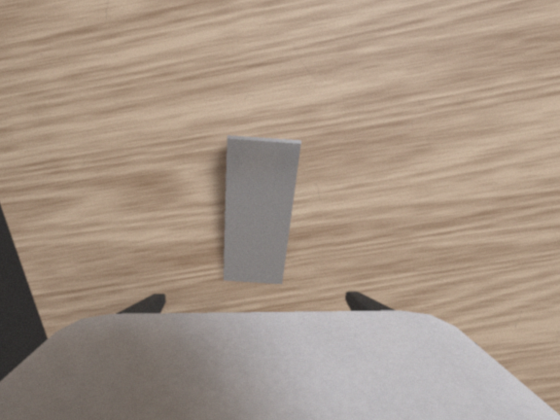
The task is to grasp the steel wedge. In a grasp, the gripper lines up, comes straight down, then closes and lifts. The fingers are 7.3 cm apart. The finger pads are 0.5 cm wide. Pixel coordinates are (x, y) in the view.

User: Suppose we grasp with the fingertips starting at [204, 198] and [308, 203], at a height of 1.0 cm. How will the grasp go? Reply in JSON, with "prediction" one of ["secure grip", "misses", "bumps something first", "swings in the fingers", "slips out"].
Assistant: {"prediction": "secure grip"}
